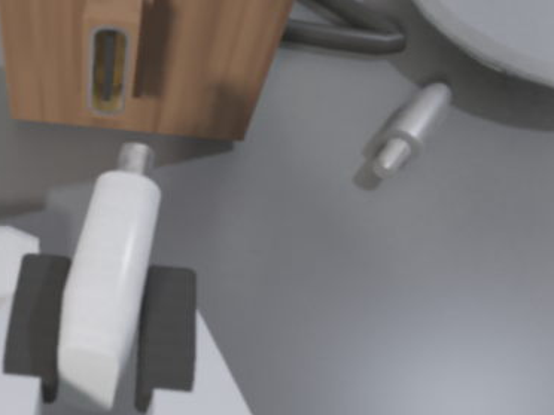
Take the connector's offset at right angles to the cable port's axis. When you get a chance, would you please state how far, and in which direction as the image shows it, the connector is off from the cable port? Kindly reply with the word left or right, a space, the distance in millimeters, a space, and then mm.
right 6.1 mm
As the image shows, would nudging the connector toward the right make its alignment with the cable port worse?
Yes
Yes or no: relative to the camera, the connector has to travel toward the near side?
Yes
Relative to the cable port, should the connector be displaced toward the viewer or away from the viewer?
Toward the viewer
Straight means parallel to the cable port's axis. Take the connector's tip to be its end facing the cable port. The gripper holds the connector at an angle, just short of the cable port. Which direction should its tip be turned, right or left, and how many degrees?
Left, 7 degrees
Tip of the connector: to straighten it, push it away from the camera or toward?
Toward
